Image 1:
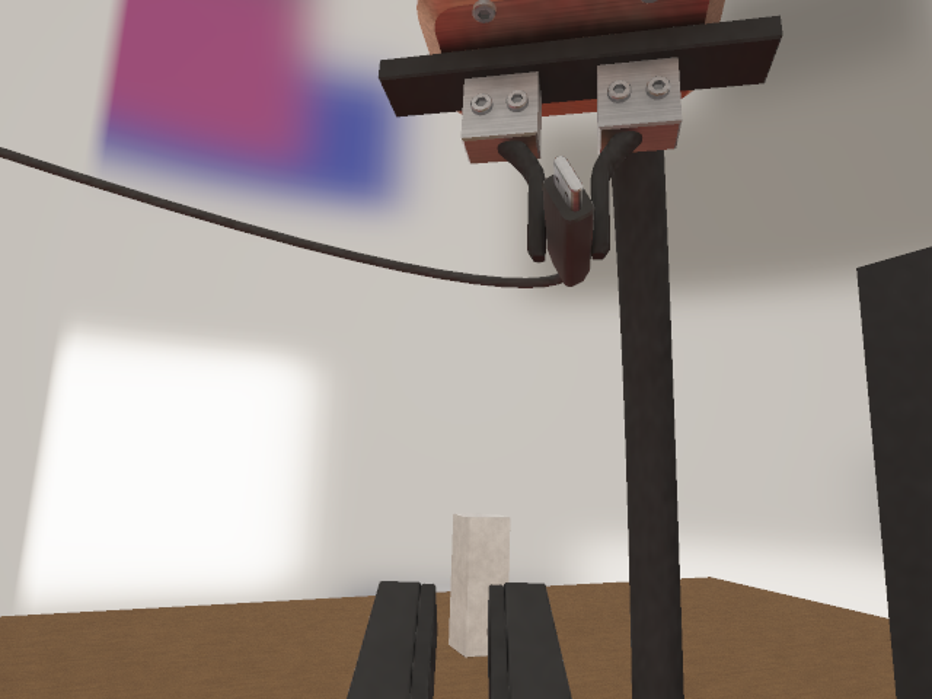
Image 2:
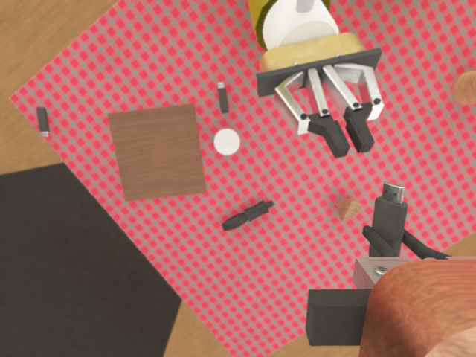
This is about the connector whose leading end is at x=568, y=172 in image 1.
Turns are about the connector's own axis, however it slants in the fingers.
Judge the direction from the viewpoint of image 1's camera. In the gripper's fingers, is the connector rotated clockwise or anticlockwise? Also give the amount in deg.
anticlockwise, 27°
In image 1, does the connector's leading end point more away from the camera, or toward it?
toward
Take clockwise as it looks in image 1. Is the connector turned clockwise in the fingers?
no
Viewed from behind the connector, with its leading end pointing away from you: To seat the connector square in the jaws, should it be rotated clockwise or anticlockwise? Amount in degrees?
anticlockwise, 27°
